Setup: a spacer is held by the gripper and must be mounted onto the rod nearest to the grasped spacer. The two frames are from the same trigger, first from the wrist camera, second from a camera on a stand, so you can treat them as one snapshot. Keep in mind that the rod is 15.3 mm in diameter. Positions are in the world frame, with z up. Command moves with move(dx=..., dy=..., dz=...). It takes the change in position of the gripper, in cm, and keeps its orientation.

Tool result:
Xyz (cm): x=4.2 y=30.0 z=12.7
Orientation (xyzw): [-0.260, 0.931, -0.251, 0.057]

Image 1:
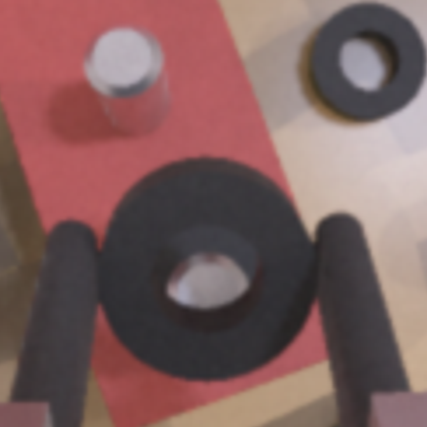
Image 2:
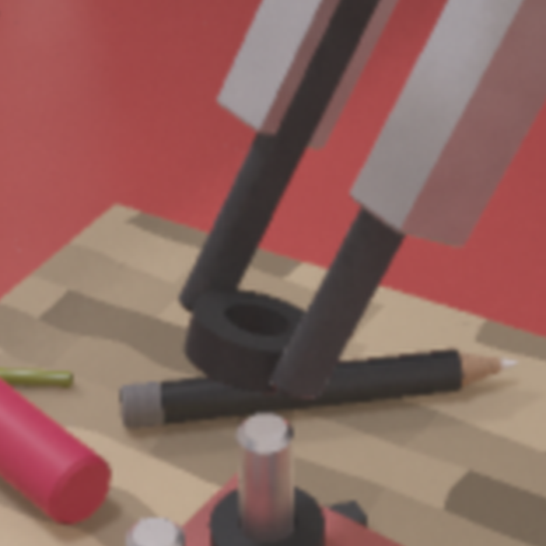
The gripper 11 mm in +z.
move(dx=0.0, dy=0.0, dz=1.1)
